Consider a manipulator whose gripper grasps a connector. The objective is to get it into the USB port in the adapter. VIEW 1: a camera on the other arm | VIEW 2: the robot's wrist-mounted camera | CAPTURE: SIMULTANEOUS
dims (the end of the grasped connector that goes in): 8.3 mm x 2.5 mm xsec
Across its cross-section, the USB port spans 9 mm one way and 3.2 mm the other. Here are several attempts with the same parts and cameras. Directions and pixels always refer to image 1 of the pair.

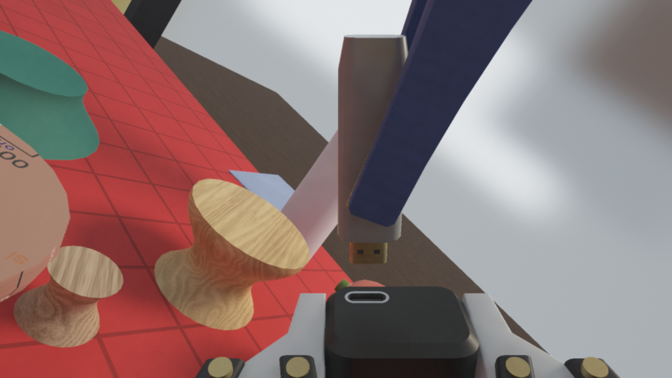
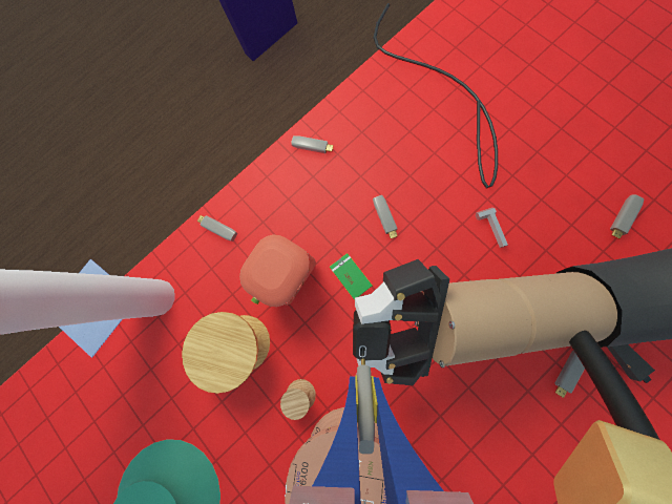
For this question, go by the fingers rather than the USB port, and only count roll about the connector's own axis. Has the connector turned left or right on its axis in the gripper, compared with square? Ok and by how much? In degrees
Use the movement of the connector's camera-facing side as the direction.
0.0°

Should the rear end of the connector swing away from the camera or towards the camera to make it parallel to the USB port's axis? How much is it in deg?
0.0°

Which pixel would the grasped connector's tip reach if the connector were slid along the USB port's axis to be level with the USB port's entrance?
(366, 297)

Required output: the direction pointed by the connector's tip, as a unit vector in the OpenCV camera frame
[0.00, 0.92, 0.38]

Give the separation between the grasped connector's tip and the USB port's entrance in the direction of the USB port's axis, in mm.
10 mm

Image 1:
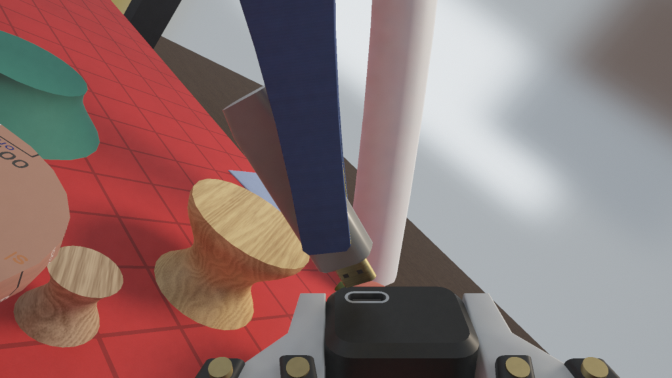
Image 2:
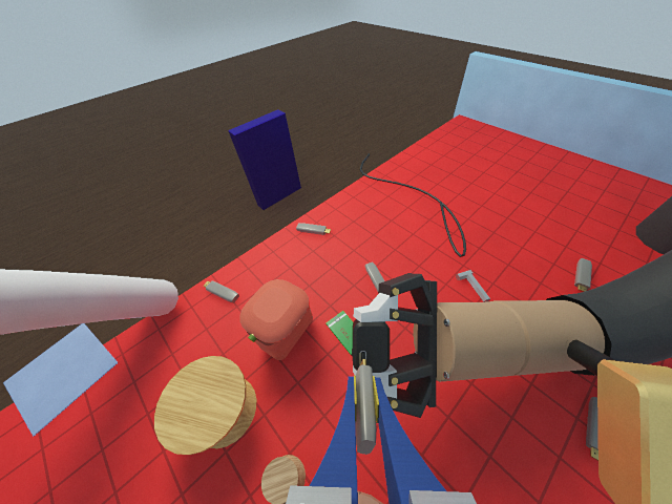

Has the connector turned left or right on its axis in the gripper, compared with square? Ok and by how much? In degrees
Left, 15.2°

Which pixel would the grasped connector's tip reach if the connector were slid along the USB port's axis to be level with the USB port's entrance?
(360, 296)

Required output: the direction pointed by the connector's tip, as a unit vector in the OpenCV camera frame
[0.48, 0.82, 0.31]

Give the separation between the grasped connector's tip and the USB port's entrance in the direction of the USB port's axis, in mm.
4 mm
